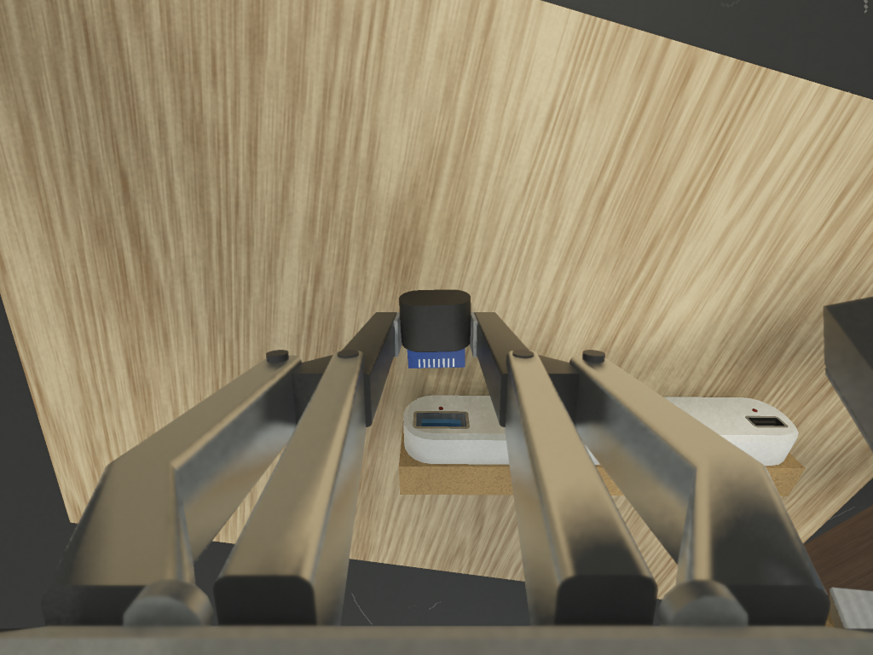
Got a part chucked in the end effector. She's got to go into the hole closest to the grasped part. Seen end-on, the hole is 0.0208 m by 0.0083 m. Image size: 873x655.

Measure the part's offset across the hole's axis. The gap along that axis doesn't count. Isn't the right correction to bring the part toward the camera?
No
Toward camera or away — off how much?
4.7 mm toward the camera.
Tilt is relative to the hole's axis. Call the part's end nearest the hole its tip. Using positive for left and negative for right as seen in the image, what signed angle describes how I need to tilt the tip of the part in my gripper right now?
2°
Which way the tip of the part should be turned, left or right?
It should be turned to the left.
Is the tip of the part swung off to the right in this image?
Yes.
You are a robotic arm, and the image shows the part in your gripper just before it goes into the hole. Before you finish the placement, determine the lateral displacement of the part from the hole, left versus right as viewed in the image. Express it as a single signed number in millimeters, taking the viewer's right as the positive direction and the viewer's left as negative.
-2.3 mm
